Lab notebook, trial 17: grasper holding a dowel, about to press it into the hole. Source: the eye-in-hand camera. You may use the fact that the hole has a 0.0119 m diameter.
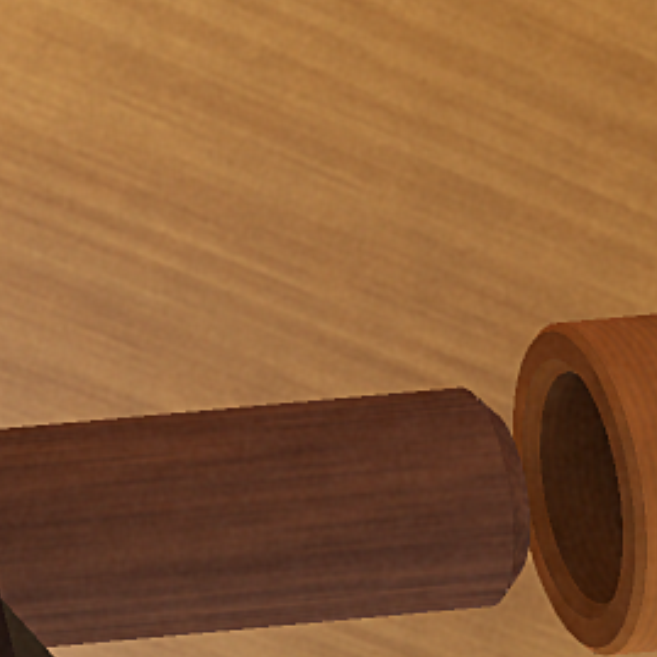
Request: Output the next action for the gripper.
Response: It's lined up and straight, so push it straight in.

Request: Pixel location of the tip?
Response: [499, 493]

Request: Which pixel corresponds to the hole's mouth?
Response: [570, 488]

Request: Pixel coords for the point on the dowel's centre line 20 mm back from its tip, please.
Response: [113, 528]

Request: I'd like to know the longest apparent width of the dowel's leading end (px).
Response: 168 px

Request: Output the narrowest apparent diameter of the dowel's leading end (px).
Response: 54 px

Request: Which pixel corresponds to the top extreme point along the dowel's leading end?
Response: [487, 410]

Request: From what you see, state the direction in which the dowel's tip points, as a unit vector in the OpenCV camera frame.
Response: [1.00, -0.09, 0.02]

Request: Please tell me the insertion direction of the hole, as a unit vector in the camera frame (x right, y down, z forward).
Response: [1.00, -0.09, 0.03]

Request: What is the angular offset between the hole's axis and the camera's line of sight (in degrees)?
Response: 70.1°

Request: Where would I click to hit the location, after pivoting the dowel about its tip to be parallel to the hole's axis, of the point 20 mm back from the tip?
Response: [114, 528]

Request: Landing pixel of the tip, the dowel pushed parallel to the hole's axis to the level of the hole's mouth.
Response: [570, 487]

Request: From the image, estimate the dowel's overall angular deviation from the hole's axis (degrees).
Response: 0.1°
